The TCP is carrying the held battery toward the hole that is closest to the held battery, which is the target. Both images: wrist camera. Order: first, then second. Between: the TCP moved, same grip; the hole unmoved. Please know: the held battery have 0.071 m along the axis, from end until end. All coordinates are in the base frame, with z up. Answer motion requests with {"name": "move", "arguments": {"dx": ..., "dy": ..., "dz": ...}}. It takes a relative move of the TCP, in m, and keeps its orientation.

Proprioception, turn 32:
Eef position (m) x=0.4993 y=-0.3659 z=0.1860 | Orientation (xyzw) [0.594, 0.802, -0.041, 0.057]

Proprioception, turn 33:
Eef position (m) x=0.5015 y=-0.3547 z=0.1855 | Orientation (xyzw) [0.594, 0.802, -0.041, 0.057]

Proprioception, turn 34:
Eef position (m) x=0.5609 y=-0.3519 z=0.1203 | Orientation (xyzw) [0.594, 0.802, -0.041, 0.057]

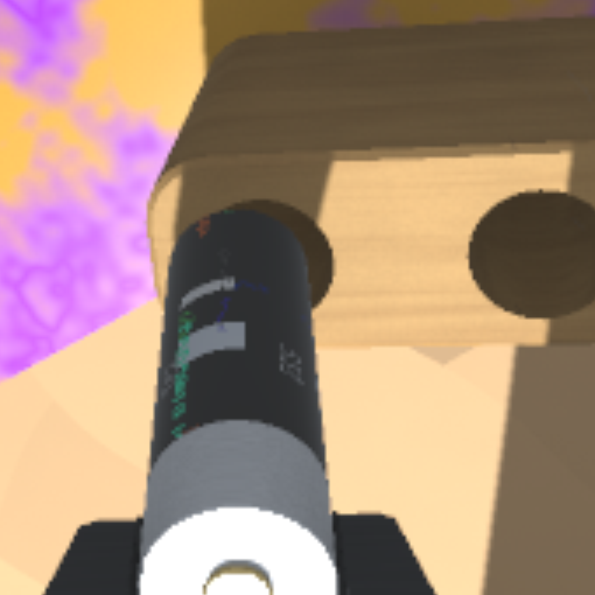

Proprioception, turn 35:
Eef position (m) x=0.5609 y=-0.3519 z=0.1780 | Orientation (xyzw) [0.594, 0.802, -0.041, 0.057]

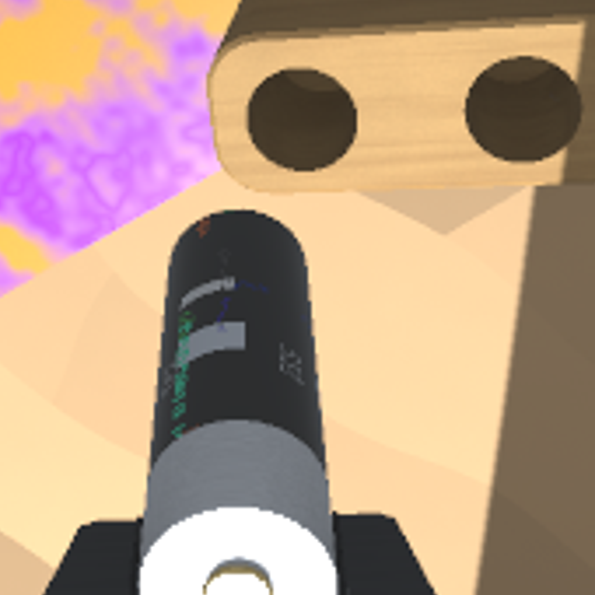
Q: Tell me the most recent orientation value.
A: [0.594, 0.802, -0.041, 0.057]
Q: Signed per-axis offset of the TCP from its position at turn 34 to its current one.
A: x=0.0000 y=0.0000 z=0.0577
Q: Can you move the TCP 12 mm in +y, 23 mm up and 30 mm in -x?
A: {"name": "move", "arguments": {"dx": -0.0300, "dy": 0.0120, "dz": 0.0230}}
